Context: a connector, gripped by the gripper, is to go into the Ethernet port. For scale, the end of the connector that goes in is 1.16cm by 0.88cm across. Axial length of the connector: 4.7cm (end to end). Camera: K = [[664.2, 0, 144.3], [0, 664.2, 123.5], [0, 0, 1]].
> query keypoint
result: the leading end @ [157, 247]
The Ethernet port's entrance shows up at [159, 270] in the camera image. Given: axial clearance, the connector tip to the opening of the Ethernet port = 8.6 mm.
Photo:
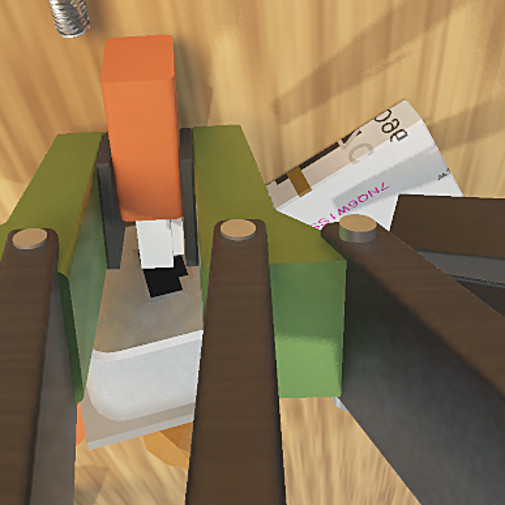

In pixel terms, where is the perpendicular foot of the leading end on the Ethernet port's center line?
[158, 248]

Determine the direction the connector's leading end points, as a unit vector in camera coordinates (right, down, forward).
[0.08, 0.80, 0.59]

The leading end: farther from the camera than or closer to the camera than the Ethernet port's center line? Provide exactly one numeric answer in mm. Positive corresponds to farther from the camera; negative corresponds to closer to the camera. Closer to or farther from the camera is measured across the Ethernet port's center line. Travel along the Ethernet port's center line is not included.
0.1

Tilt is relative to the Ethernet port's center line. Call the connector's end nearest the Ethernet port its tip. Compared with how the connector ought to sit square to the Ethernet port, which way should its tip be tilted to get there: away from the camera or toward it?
Away from the camera

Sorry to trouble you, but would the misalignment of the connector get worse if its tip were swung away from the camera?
No

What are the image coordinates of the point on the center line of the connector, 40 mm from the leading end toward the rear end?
[141, 91]

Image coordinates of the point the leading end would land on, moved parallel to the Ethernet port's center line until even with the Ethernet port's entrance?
[159, 270]

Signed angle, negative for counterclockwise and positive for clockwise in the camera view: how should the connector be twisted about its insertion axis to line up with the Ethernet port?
-14.4°

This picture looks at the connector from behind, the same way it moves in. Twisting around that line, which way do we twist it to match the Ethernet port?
Counterclockwise.

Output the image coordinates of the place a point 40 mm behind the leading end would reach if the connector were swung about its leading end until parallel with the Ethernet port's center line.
[147, 109]
